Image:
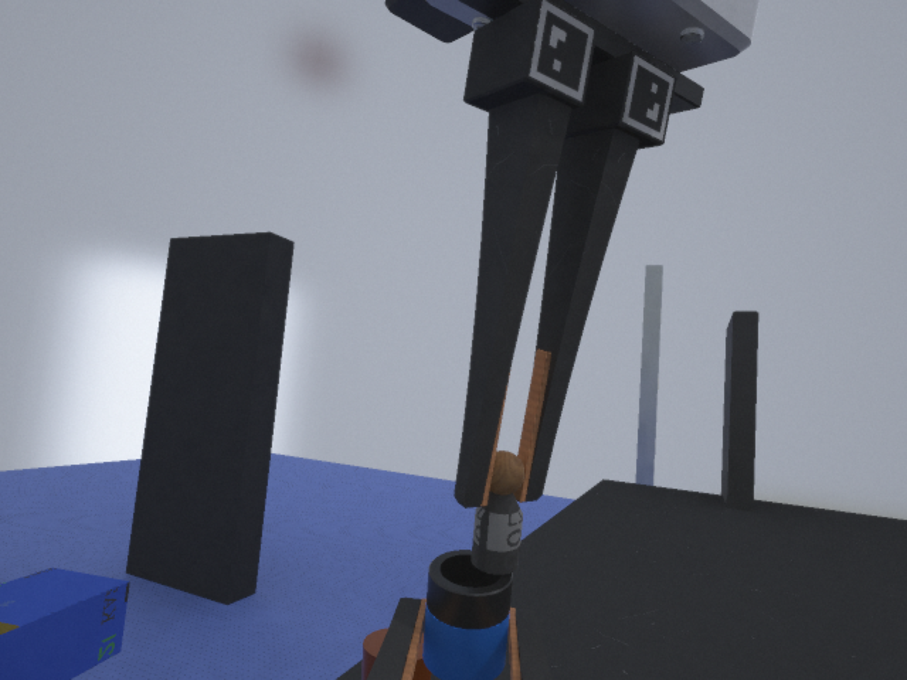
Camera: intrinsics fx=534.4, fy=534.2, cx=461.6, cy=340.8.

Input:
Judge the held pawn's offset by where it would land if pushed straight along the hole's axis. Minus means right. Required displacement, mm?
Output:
6.0 mm
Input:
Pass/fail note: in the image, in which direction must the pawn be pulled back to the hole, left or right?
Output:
Left
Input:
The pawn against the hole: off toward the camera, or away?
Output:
away
